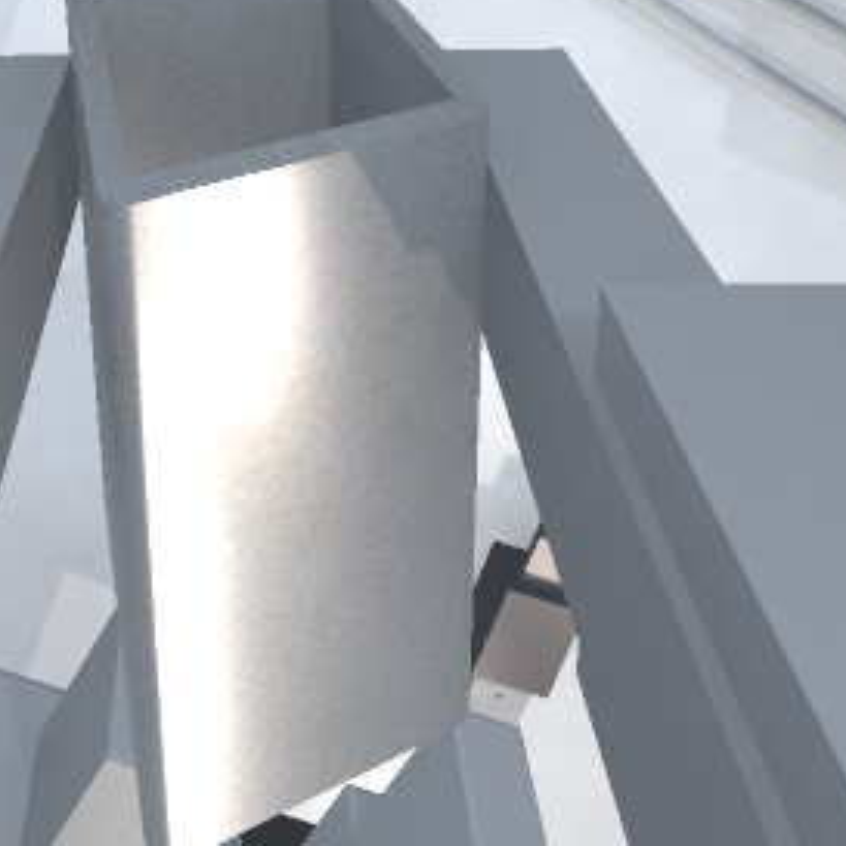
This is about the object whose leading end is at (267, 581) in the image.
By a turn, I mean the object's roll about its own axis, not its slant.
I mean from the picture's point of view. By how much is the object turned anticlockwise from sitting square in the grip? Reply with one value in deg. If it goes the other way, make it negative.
17
